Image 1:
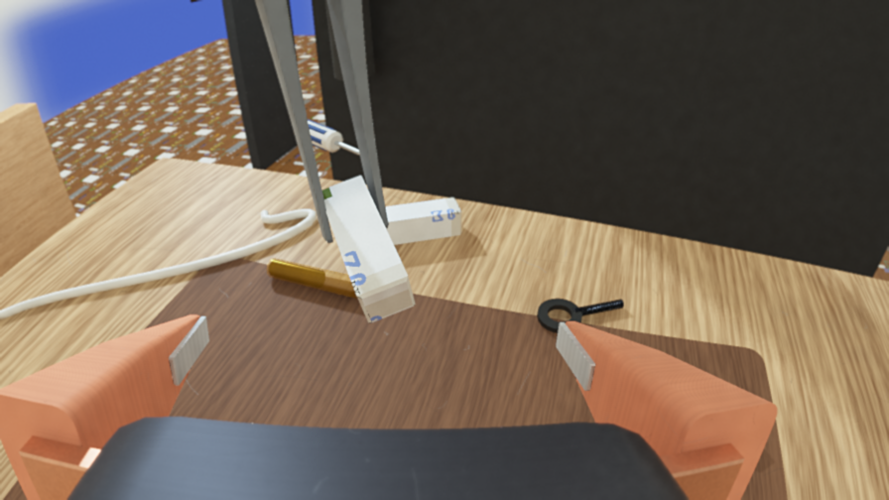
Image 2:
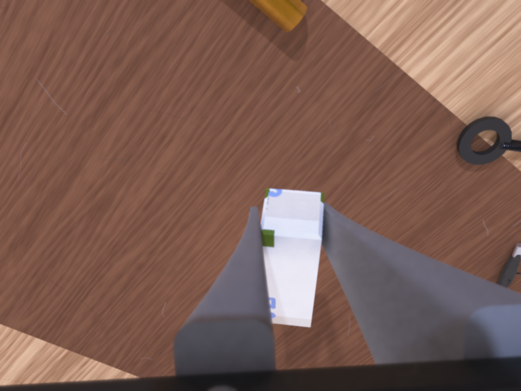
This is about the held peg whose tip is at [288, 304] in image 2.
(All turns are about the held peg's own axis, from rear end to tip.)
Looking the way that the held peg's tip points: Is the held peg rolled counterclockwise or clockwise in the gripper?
clockwise
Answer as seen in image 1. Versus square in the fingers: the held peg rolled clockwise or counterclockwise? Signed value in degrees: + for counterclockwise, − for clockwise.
10.0
